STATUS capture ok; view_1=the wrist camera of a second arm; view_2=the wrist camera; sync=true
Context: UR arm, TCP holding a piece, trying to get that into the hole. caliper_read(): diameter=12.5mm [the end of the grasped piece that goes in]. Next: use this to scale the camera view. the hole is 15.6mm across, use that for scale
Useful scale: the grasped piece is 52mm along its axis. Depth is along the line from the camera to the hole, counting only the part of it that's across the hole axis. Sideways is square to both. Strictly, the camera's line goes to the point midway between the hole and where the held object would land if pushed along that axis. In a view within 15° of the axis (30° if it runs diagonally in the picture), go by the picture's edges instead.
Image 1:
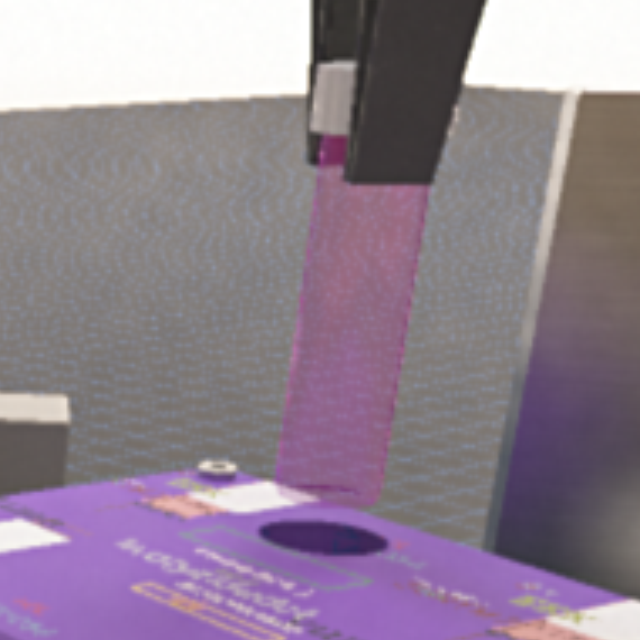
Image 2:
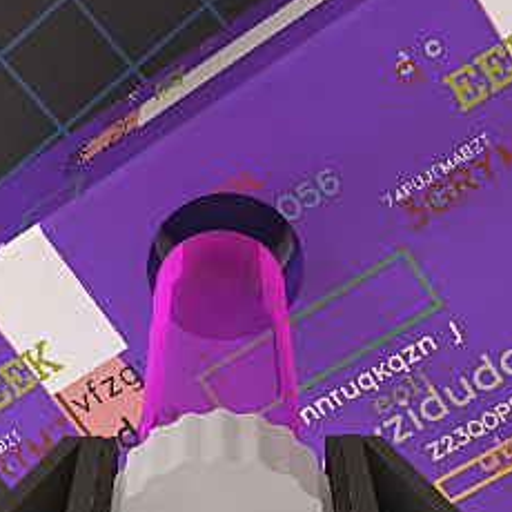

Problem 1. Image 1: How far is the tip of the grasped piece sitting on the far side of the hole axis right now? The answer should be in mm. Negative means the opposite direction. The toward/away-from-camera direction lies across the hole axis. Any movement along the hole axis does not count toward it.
+0.5
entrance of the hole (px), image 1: (322, 537)
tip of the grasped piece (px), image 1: (325, 496)
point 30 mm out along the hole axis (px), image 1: (358, 299)
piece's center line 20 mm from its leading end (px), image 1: (349, 338)
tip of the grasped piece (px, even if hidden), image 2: (219, 289)
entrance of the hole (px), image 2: (225, 268)
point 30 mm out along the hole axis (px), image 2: (227, 392)
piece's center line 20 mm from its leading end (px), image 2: (220, 371)
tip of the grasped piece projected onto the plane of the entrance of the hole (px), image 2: (219, 270)
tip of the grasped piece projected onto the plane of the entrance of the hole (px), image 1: (319, 536)
